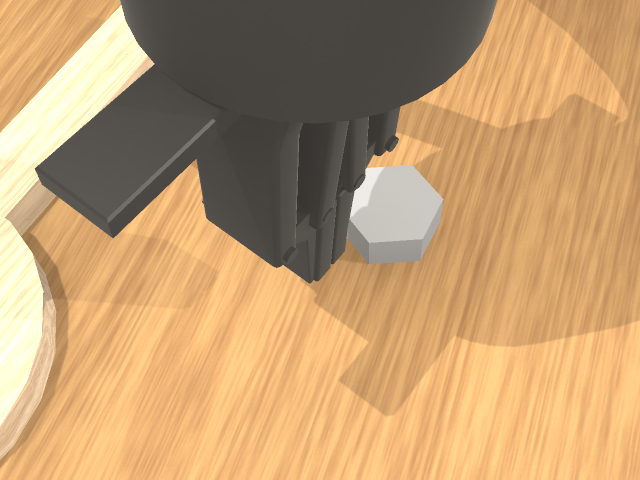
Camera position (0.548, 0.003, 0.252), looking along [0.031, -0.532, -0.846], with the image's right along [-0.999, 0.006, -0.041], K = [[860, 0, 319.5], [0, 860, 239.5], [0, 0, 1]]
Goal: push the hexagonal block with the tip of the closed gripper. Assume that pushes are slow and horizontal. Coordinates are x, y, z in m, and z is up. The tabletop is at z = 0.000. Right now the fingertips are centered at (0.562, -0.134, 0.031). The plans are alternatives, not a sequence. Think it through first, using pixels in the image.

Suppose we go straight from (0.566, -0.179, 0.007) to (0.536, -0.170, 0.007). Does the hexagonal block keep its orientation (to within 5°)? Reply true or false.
Center of mass: (390, 214)
Path: (293, 173) to (379, 191)
Looking along the push, its line passes 0.008 m left of the center of mass.
Pushing on the left turns it clockwise.
Answer: false

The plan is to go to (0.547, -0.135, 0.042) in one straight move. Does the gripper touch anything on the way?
Path of the gripper's tip: (301, 244) to (351, 222)
Height above the table: 0.031 m to 0.042 m
Nothing is in the way.
Answer: No

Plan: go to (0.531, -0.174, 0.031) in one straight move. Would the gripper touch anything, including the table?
Path of the gripper's tip: (301, 244) to (397, 138)
Height above the table: 0.031 m to 0.031 m
Nothing is in the way.
Answer: No

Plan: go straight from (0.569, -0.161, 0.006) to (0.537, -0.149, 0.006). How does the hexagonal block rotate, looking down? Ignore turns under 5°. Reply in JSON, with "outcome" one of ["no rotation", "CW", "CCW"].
Center of mass: (390, 214)
Path: (283, 218) to (378, 244)
Looking along the push, its line passes 0.012 m right of the center of mass.
Pushing on the right turns it counterclockwise.
Answer: {"outcome": "CCW"}

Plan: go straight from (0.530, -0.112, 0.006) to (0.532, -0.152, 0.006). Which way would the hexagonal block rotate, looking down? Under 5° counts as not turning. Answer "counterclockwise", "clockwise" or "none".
Center of mass: (390, 214)
Path: (406, 345) to (393, 238)
The line of the push goes through the center of mass.
That leaves almost no lever to turn it.
Answer: none
